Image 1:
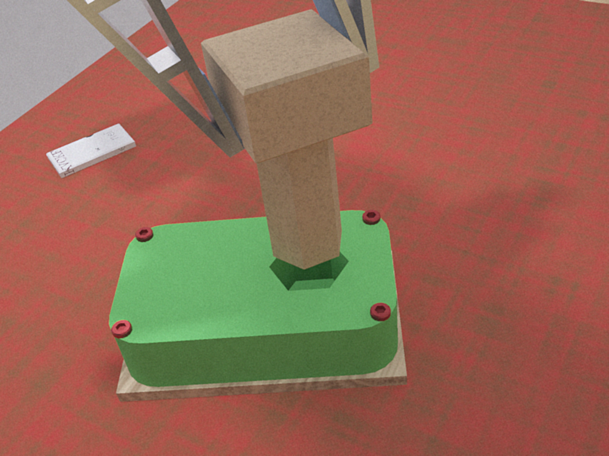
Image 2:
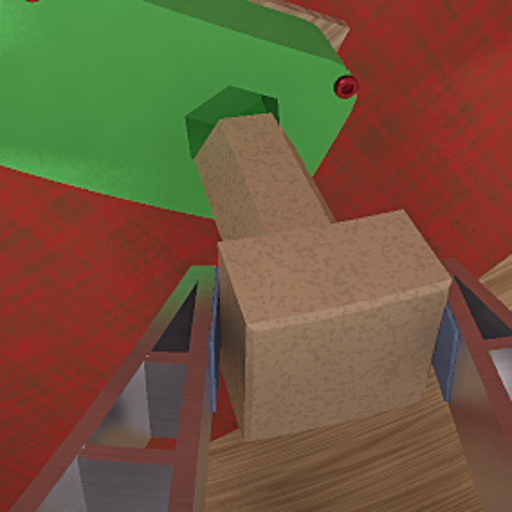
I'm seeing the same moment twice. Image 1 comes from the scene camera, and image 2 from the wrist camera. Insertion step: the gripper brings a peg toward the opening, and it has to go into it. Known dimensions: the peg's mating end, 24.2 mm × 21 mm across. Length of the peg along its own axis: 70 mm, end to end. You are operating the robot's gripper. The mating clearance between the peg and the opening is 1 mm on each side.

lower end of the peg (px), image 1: (308, 246)
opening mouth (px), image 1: (308, 264)
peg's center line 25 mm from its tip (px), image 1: (299, 184)
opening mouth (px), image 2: (233, 129)
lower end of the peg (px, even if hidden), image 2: (243, 149)
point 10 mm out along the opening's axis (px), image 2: (243, 152)
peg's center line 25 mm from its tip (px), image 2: (272, 214)
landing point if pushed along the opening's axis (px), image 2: (236, 130)
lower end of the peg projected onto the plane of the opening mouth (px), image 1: (310, 264)
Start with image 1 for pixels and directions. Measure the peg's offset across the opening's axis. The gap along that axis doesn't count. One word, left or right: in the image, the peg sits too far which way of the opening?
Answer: right
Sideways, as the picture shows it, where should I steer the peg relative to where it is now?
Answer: Further left
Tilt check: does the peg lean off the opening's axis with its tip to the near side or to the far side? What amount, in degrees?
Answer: 2° to the near side
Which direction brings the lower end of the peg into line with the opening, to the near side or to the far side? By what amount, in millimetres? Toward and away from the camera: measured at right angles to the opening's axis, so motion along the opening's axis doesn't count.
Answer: 0 mm
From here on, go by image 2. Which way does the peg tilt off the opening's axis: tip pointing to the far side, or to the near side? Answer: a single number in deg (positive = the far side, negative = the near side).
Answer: +2
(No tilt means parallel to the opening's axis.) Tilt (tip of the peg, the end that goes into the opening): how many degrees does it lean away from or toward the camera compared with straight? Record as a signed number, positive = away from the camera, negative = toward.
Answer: 2°
